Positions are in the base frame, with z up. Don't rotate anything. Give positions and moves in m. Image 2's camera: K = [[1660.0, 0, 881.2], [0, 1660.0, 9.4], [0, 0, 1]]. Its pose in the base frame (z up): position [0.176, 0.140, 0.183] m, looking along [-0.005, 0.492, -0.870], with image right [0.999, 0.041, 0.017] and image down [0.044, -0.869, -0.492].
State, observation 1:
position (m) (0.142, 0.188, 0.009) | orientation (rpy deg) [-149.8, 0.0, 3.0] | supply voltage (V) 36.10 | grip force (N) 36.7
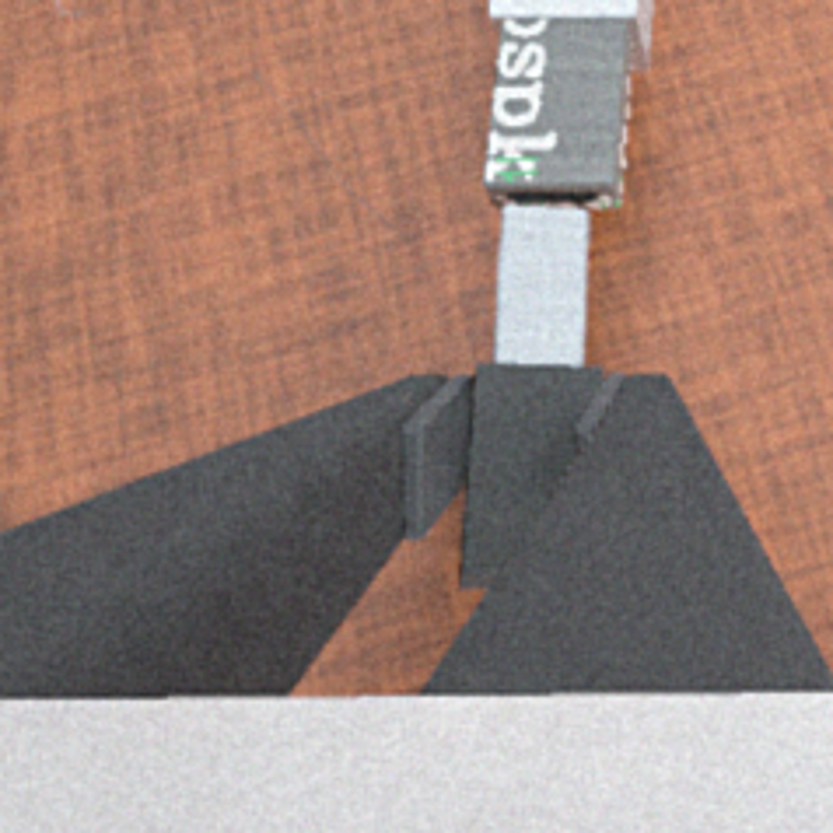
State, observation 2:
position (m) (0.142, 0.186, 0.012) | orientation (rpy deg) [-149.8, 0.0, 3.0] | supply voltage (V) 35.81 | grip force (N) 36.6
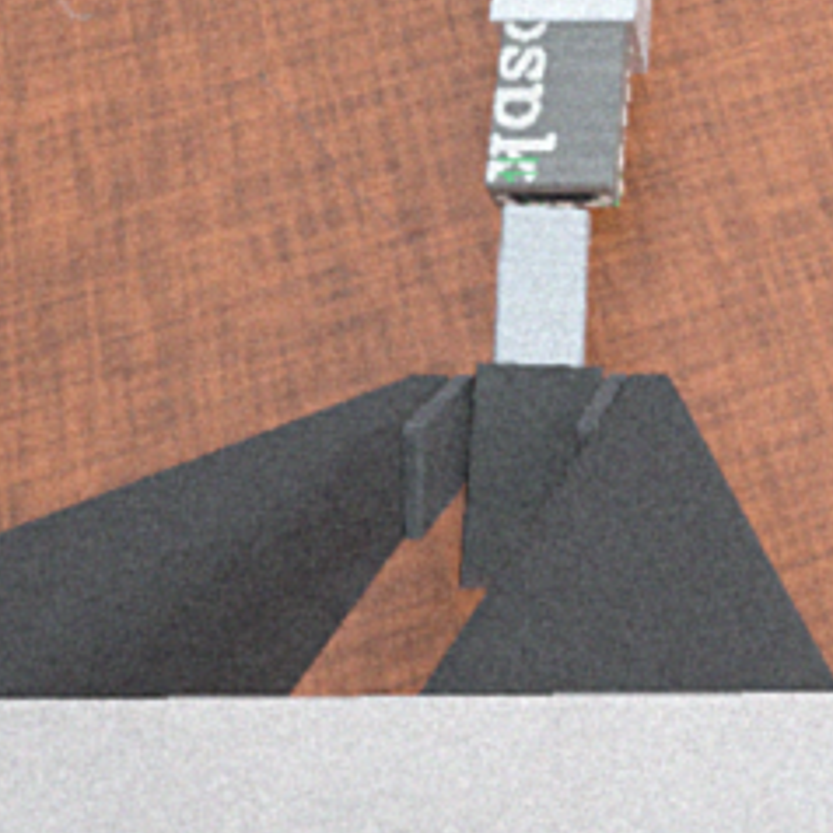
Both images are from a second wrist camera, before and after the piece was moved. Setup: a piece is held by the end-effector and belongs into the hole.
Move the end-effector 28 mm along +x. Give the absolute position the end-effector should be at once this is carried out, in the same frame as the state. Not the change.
(0.170, 0.186, 0.012)
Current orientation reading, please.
[-149.8, 0.0, 3.0]
